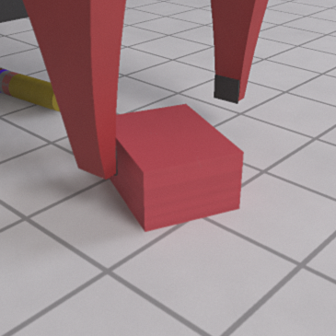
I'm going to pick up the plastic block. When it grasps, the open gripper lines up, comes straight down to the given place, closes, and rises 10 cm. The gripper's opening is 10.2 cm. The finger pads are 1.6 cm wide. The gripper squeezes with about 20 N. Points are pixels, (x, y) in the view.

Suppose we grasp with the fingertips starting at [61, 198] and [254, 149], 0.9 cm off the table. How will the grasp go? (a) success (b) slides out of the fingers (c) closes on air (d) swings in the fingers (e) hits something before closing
a
